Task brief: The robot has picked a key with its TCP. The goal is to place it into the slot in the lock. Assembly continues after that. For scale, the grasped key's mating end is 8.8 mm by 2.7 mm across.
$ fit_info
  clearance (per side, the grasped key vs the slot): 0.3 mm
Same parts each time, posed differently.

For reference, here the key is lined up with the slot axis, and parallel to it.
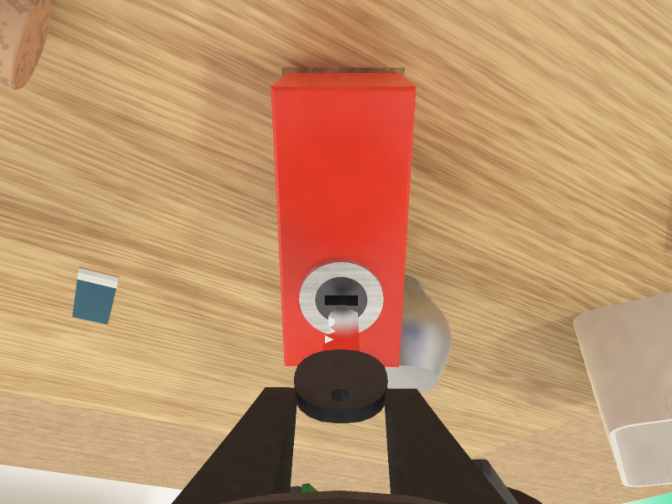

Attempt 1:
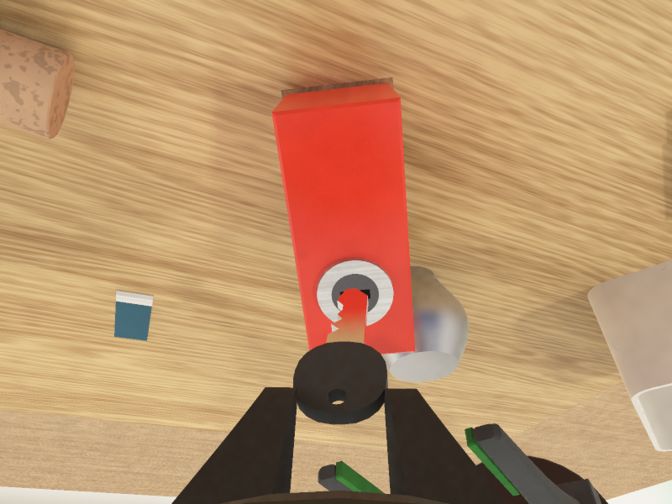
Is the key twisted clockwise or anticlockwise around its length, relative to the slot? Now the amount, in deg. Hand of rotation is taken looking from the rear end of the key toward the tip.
clockwise, 1°
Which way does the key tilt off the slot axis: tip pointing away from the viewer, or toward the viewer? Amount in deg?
toward, 10°
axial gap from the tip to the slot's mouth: 20.2 mm

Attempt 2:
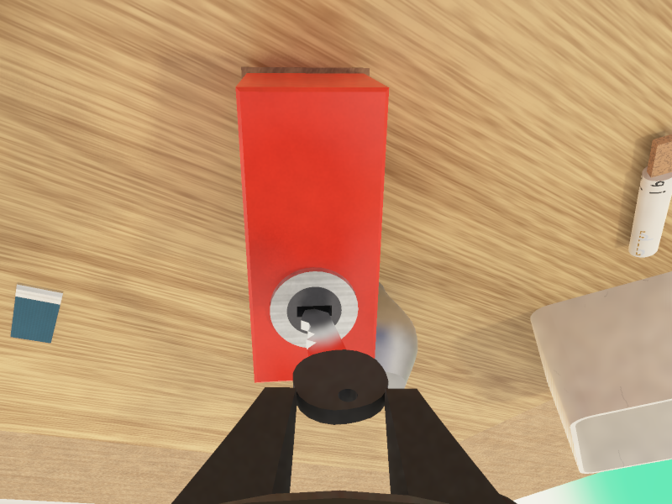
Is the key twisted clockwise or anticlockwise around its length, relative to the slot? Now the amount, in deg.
anticlockwise, 1°
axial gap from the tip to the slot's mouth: 0.4 mm

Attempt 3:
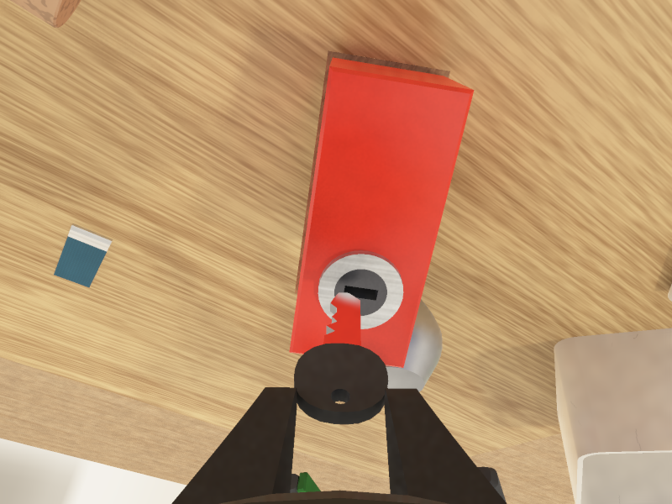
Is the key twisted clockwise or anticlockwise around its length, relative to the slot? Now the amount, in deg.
anticlockwise, 7°
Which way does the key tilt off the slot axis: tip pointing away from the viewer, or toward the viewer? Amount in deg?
toward, 7°
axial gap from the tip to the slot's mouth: 5.8 mm

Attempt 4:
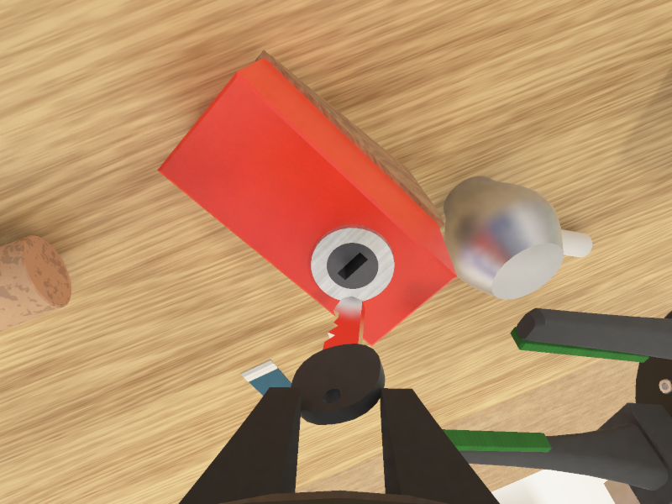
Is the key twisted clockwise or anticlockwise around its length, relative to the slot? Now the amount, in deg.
clockwise, 29°
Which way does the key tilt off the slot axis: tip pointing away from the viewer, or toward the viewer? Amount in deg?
toward, 4°
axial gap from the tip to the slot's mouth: 11.9 mm

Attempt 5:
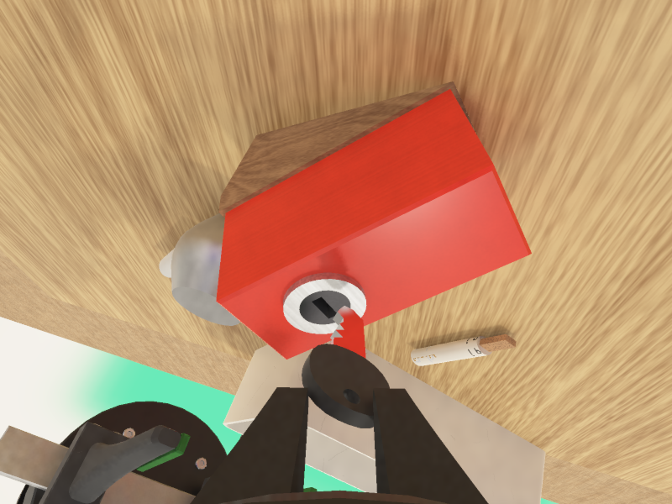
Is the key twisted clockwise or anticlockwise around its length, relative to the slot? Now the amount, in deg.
anticlockwise, 31°
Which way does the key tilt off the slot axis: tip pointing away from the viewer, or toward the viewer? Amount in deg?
away, 20°
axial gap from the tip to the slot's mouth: 5.9 mm

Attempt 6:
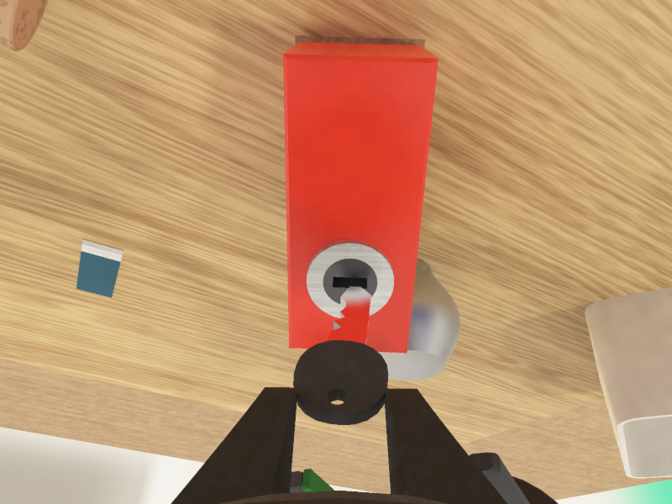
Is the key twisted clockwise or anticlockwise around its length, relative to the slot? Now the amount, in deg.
anticlockwise, 1°
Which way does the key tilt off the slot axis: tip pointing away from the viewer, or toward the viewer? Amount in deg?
toward, 9°
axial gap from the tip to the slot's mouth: 3.9 mm
